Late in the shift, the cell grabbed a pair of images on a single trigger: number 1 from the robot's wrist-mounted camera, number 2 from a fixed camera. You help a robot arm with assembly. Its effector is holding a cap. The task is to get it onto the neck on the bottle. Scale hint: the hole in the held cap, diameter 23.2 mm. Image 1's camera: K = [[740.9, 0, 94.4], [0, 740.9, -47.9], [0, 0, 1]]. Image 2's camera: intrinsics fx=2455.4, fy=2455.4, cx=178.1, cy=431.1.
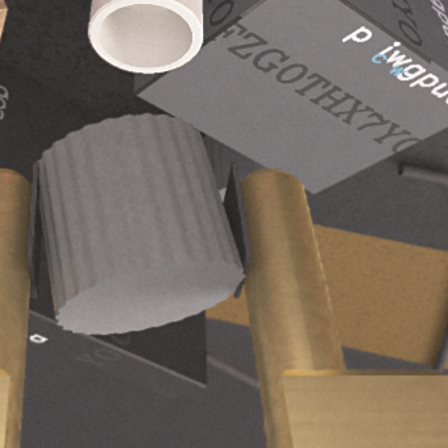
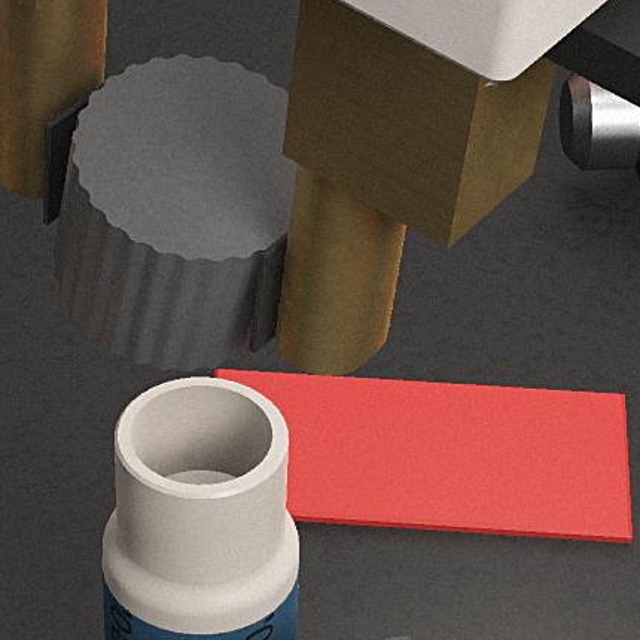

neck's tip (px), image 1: (145, 37)
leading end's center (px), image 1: (119, 159)
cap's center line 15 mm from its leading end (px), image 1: (139, 248)
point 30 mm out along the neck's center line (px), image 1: (138, 174)
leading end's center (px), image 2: (172, 269)
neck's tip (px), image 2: (201, 434)
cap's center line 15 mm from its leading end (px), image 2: (189, 195)
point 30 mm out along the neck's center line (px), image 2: (202, 251)
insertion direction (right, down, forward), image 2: [0.00, 0.72, 0.70]
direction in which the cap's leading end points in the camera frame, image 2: [-0.14, 0.51, 0.85]
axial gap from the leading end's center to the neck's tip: 26.5 mm
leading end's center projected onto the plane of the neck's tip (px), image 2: (173, 429)
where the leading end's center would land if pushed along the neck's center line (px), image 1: (127, 41)
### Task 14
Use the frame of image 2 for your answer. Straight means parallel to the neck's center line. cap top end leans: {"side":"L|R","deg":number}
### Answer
{"side":"R","deg":8}
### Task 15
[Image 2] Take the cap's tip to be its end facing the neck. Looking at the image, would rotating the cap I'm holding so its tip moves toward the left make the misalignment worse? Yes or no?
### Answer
Yes
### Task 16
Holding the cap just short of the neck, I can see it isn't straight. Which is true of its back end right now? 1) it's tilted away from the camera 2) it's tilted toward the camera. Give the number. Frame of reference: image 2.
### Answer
2
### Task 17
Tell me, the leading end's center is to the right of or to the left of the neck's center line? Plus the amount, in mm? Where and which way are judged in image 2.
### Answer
3.6 mm left
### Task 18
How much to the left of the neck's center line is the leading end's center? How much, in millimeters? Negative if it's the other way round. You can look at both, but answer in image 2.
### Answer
3.6
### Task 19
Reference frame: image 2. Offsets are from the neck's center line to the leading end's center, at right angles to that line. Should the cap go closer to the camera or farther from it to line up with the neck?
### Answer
Closer
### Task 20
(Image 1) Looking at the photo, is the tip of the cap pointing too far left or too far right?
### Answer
It's pointing too far left.
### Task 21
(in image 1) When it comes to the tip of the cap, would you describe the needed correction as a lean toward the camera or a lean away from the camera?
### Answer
Away
